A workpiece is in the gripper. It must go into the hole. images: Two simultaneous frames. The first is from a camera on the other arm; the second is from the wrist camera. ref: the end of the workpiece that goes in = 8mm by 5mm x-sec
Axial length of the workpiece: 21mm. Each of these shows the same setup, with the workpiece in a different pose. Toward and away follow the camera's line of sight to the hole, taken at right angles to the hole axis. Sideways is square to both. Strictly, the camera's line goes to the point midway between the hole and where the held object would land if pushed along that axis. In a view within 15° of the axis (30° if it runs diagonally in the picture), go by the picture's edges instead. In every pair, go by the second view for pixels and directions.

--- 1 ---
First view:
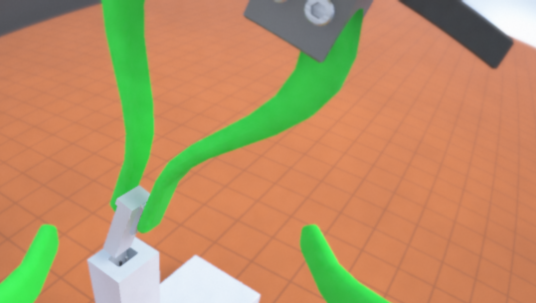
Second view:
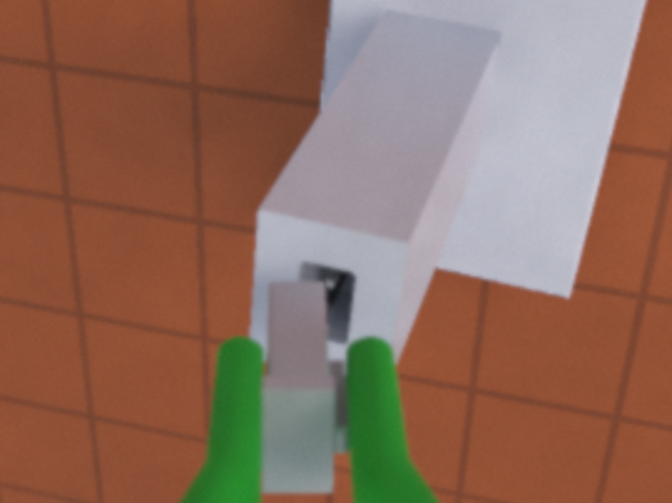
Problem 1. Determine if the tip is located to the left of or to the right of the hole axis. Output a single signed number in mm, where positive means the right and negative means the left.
-2
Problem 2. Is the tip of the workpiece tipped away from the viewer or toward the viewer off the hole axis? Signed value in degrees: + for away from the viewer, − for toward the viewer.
14.4
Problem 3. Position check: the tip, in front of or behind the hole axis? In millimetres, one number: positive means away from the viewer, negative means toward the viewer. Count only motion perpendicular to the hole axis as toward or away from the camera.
1
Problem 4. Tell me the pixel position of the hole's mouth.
[324, 303]

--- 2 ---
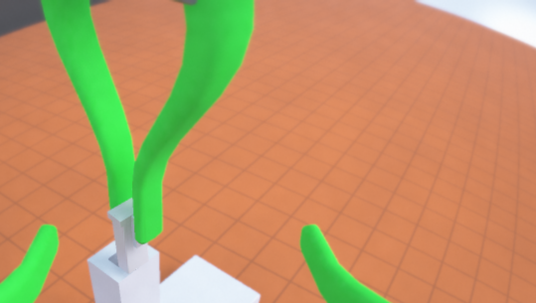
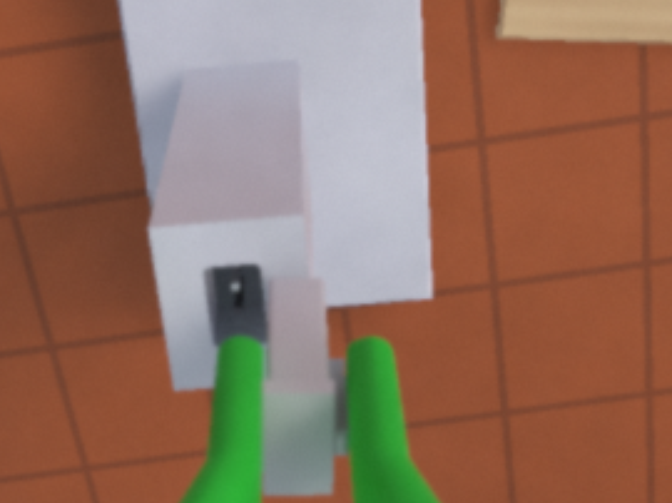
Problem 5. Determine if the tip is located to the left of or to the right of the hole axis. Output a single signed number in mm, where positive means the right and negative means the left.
6
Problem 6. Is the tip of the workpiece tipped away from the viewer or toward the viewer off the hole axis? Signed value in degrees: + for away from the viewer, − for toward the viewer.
-1.3
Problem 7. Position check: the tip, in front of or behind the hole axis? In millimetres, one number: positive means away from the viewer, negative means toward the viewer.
0
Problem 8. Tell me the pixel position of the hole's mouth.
[236, 306]

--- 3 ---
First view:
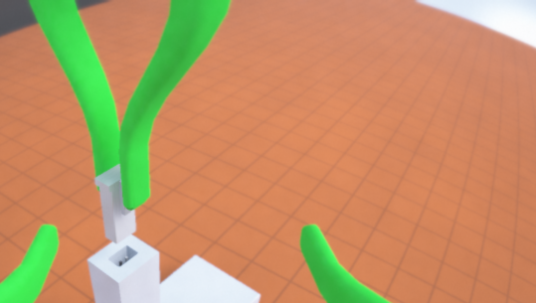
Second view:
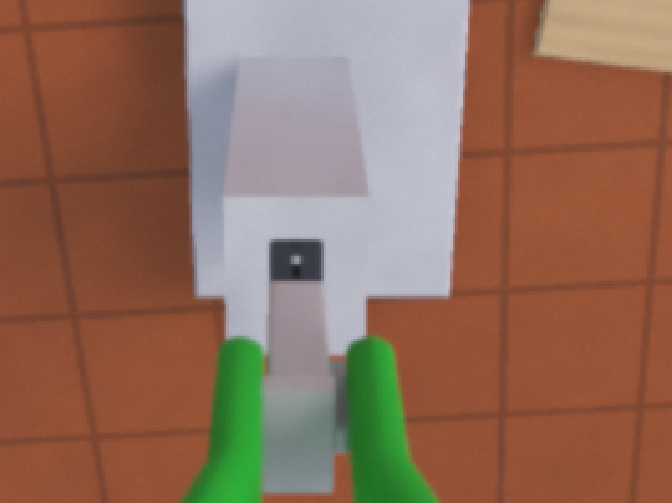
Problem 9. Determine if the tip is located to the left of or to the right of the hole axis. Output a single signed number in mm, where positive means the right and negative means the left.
0
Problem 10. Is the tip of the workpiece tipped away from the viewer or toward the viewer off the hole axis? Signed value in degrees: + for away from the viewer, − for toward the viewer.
0.0
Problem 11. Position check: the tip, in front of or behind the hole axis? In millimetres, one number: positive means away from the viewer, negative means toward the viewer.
0
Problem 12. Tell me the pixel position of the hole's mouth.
[296, 278]

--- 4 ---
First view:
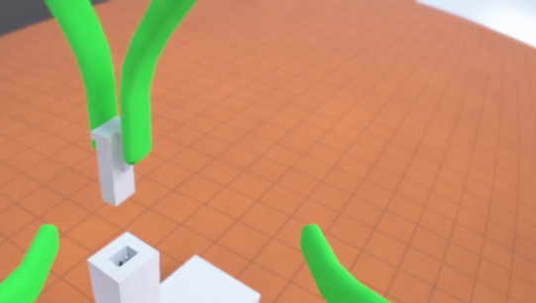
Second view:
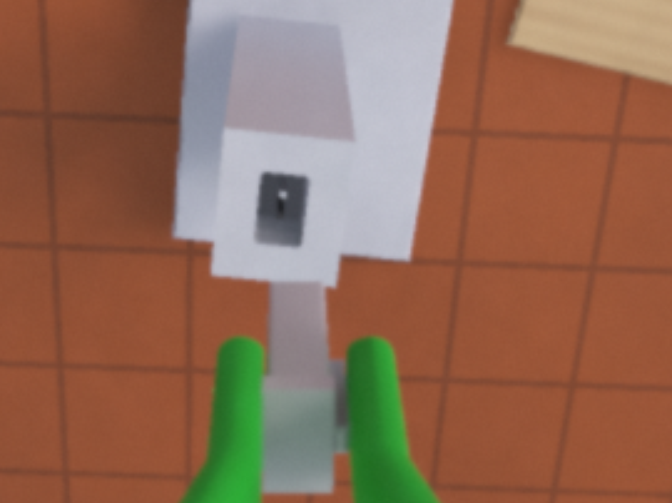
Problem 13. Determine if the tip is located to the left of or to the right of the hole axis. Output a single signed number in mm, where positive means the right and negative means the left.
2
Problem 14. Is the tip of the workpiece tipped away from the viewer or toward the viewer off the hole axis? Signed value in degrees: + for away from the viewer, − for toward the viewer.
0.0
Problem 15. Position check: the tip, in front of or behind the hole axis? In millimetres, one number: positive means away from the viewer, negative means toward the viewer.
1
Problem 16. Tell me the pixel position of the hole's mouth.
[281, 210]
